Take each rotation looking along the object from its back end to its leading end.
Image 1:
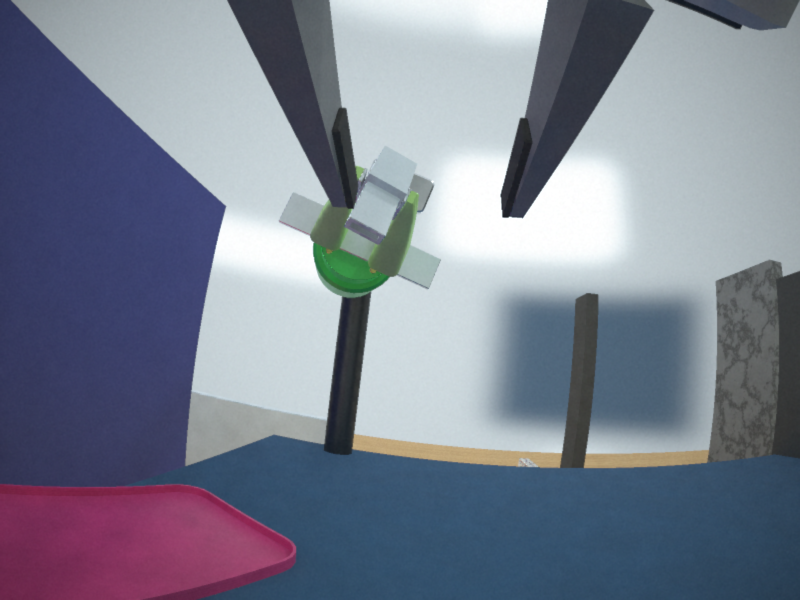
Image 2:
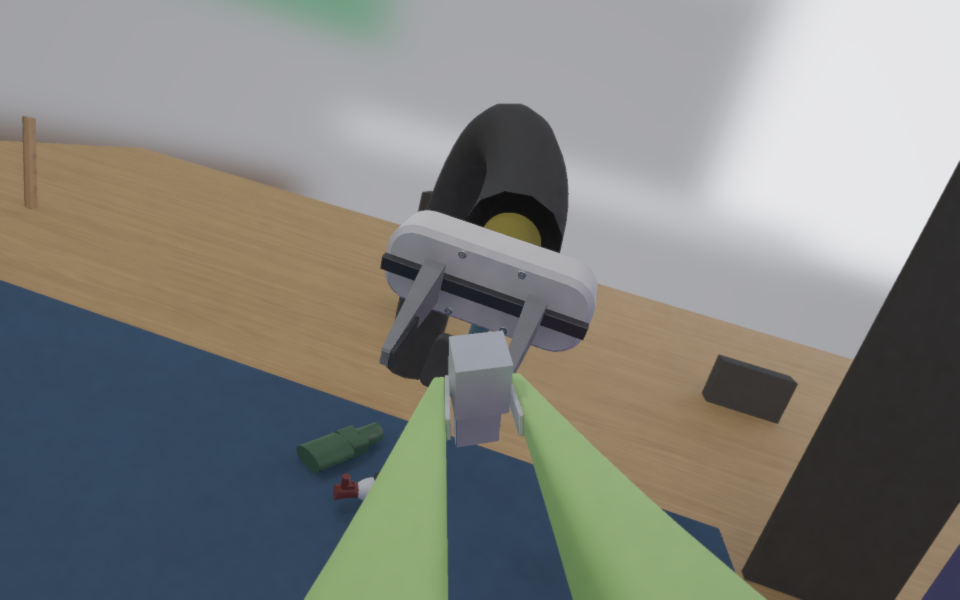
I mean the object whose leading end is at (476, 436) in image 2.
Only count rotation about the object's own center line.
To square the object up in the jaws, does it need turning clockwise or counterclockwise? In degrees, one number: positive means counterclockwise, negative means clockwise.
-6.2
